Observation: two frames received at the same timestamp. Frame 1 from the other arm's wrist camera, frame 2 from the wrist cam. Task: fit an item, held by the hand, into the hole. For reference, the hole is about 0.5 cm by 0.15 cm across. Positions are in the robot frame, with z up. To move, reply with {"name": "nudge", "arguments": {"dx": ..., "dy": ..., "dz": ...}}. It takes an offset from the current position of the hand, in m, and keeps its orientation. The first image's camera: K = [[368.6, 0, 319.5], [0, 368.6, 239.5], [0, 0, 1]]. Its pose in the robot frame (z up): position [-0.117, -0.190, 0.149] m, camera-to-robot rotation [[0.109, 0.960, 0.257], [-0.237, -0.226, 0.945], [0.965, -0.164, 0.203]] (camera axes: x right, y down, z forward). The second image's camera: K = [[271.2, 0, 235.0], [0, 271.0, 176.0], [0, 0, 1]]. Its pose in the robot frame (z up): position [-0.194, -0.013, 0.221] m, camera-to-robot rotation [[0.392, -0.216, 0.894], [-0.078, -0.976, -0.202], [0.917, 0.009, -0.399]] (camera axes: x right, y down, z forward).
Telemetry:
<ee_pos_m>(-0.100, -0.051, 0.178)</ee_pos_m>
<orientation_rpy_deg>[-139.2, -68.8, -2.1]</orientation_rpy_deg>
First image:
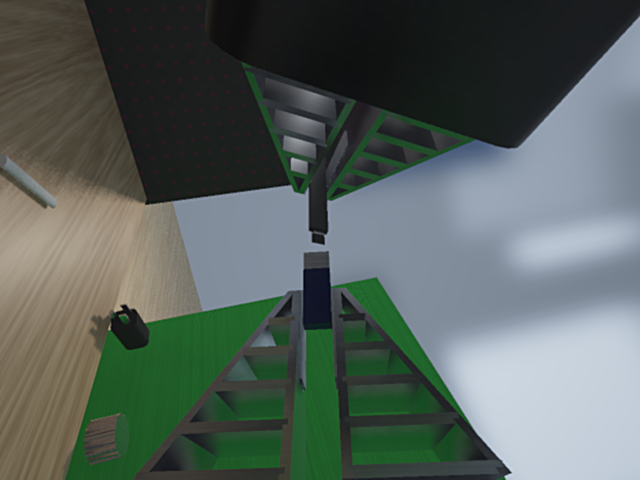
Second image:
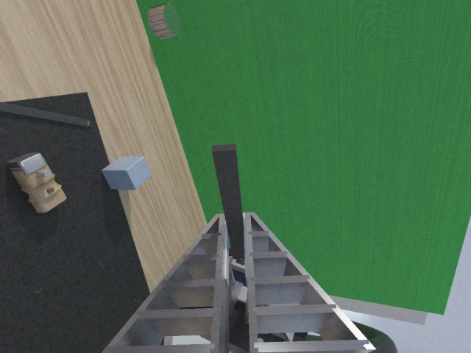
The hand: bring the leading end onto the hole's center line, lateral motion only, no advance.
{"name": "nudge", "arguments": {"dx": 0.001, "dy": 0.001, "dz": -0.001}}
